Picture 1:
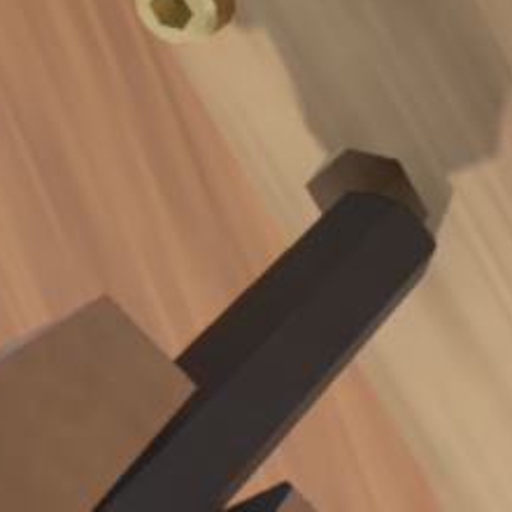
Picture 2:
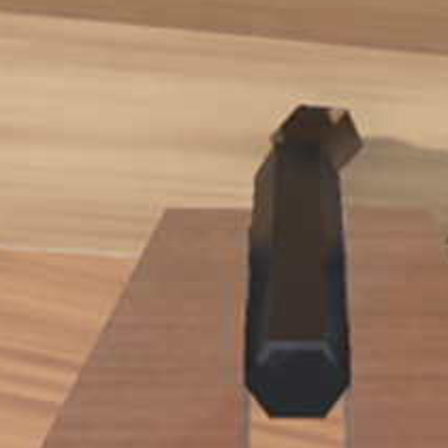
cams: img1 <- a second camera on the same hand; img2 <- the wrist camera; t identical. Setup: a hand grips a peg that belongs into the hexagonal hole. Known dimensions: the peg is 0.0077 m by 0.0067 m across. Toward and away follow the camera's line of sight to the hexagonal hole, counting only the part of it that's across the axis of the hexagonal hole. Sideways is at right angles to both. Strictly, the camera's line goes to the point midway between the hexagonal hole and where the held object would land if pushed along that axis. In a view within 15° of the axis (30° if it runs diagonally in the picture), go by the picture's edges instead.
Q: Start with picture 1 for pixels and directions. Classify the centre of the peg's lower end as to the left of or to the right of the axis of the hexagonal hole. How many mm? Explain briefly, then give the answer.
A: Tip at (391, 229), hexagonal hole at (366, 200)
Gap along the axis ≈ 1.6 mm
Pushed straight in, it lands at (408, 210)
Its miss has a component of 37.1 px right
Scale that way ≈ 15.14 px/mm
Offset = 37.1 / 15.14 = 2.5 mm
=> 2.5 mm right
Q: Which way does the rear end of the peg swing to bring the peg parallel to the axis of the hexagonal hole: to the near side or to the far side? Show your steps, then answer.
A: Tip at (391, 229)
10 mm back along its center line: (244, 385)
If it were straight, that would be at (255, 370)
The difference has a component of 21.8 px to the far side
At about 13.09 px/mm, that's 21.8 / 13.09 = 1.7 mm
Its rear end leans asin(1.7 / 10) = 10° that way, so its tip points to the near side
=> near side
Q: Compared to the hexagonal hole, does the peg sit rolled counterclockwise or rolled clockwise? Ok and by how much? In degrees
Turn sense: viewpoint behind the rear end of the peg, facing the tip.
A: 8° counterclockwise
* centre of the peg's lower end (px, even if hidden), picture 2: (297, 173)
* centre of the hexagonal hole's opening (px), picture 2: (316, 142)
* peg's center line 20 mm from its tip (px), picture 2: (297, 289)
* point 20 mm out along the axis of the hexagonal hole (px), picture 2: (335, 284)
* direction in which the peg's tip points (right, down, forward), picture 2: [0.00, -0.53, 0.85]
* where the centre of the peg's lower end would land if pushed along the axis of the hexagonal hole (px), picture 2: (296, 163)
